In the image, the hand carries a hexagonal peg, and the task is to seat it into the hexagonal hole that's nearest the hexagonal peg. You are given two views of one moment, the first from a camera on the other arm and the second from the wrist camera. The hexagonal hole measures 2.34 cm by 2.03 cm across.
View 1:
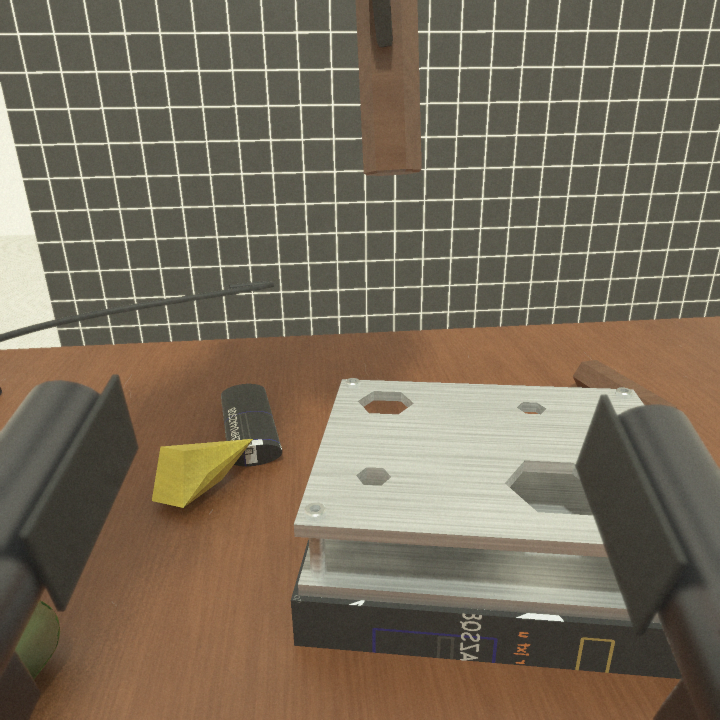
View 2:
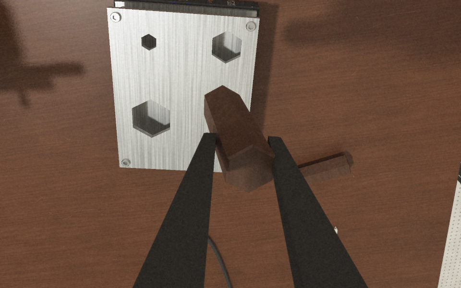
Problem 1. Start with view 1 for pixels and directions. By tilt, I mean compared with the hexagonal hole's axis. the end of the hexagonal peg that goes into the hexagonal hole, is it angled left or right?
right
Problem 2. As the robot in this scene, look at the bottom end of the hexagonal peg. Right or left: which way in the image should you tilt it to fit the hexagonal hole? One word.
left
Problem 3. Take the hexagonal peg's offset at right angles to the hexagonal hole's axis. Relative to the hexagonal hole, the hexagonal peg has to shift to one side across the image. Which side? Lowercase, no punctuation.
left
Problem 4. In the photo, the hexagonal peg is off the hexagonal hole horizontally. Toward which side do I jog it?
The left side
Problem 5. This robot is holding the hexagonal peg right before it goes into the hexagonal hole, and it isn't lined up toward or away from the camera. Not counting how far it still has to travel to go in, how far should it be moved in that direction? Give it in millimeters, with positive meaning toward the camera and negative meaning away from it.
-4 mm
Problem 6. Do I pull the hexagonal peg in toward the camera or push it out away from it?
Push it out away from the camera, 4 mm.
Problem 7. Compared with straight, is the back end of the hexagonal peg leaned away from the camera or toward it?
Away from the camera
